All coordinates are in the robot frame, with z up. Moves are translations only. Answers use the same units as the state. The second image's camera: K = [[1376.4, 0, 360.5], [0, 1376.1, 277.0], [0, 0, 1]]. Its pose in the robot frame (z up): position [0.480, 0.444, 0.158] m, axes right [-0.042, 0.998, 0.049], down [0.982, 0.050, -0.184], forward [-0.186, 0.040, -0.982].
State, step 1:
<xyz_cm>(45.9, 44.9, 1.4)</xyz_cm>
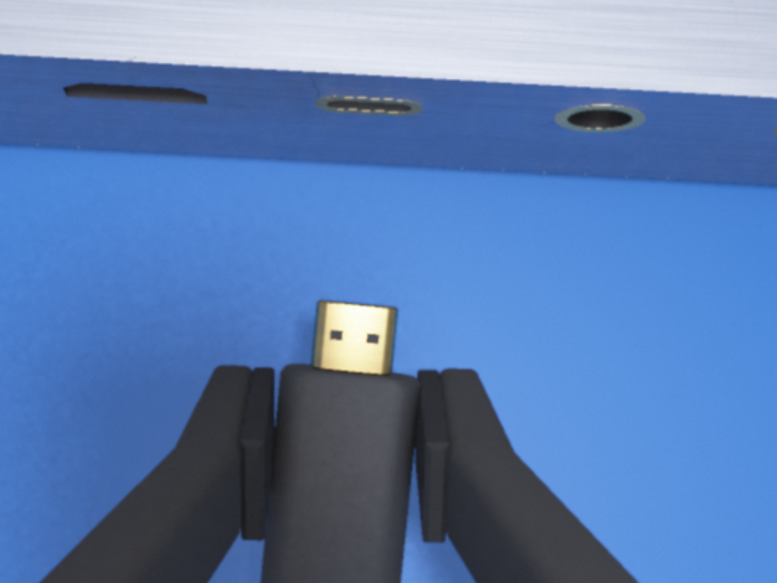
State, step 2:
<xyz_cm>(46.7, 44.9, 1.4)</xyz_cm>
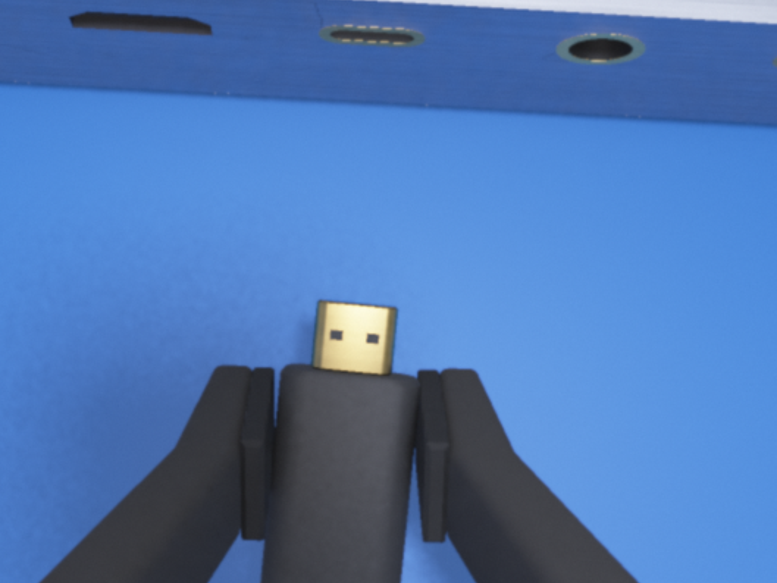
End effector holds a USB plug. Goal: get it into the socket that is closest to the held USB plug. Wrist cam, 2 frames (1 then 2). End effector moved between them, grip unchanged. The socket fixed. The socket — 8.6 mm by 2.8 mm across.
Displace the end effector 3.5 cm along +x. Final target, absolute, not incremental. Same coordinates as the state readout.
(50.2, 44.9, 1.4)
